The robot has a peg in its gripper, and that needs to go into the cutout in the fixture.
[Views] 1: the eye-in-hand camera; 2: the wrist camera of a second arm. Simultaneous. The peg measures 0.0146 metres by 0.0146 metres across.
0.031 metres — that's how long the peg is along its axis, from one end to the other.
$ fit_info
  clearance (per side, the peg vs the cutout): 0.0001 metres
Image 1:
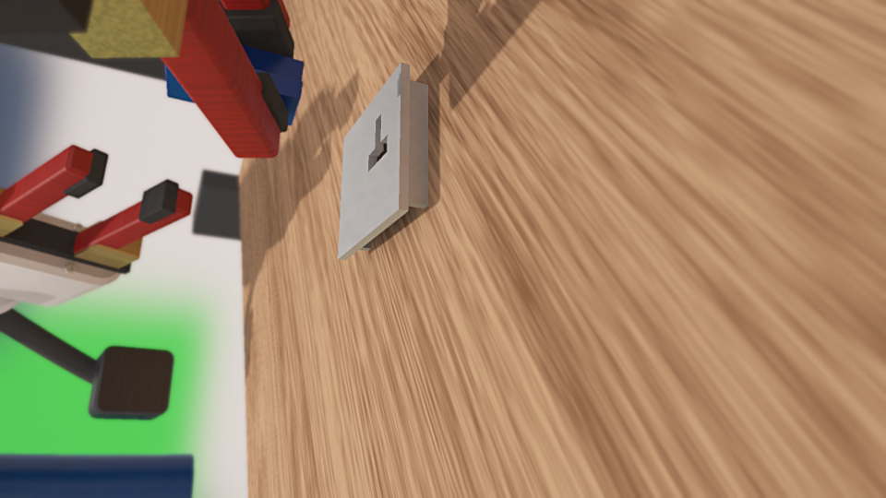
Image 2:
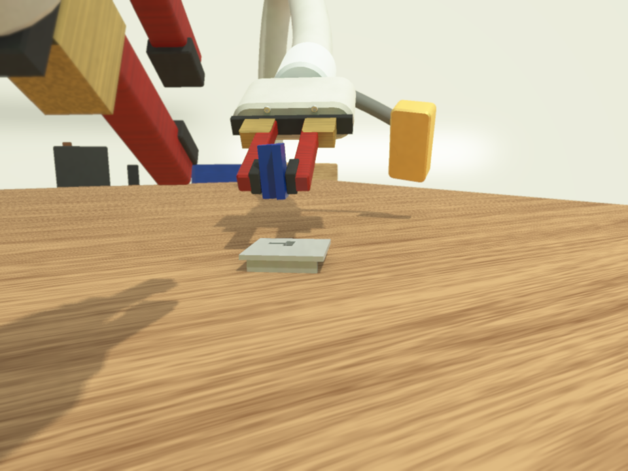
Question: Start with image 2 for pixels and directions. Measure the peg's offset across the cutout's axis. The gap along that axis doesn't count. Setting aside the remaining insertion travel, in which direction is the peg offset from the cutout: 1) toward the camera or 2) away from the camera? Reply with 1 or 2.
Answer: 2

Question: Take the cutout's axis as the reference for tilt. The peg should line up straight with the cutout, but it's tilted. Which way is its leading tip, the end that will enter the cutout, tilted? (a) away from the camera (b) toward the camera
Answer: a

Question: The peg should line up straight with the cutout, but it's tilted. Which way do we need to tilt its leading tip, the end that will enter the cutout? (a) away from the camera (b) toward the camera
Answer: b

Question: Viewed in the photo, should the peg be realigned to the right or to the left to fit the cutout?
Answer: Right

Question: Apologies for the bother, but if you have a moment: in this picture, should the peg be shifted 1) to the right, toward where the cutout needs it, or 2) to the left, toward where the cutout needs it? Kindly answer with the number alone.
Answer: 1

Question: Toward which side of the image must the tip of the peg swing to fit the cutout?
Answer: Left
